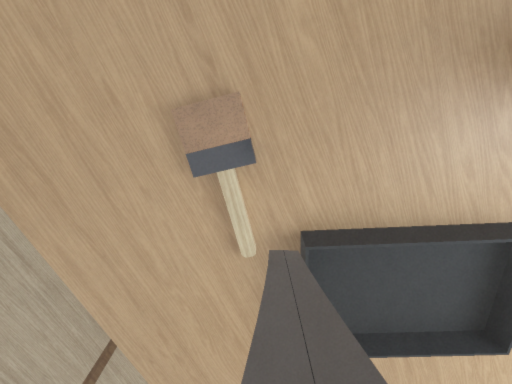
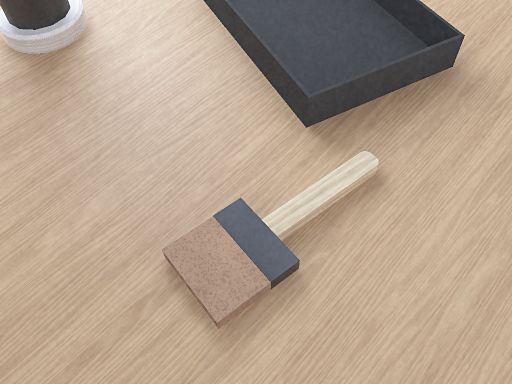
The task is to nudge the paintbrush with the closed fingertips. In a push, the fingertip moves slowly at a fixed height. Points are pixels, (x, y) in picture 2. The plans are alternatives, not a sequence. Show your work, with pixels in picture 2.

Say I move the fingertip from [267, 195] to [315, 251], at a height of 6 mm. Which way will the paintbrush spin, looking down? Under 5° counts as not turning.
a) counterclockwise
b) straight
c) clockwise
Center of mass: [263, 236]
Looking along the push, its line passes 24 mm left of the center of mass.
Pushing on the left turns it clockwise.
Answer: c

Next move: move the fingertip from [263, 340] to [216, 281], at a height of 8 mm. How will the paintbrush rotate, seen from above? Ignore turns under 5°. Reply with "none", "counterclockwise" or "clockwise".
Center of mass: [263, 236]
Looking along the push, its line passes 48 mm left of the center of mass.
Pushing on the left turns it clockwise.
Answer: clockwise
